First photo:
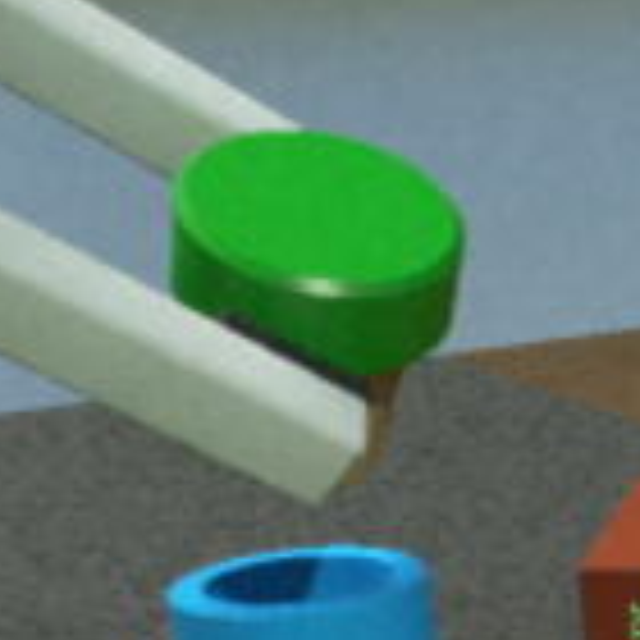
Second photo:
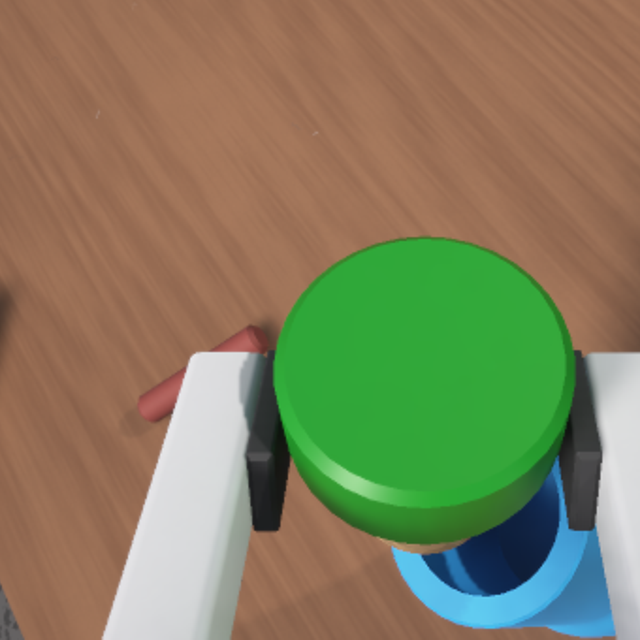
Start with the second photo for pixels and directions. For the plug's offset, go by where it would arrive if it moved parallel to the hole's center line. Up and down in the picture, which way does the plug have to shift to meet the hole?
Down

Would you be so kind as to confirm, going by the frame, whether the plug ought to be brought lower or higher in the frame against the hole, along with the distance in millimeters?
Lower, 2 mm

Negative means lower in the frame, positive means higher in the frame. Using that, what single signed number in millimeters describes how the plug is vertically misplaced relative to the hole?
+2 mm

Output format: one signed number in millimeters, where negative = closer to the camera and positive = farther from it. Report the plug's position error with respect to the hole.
1

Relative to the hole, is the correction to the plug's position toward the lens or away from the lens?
Toward the lens

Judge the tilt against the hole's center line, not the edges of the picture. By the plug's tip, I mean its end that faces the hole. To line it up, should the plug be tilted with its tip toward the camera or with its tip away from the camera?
Tilt it 22° with its tip toward the camera.

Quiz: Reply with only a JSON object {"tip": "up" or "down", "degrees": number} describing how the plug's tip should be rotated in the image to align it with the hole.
{"tip": "up", "degrees": 21}
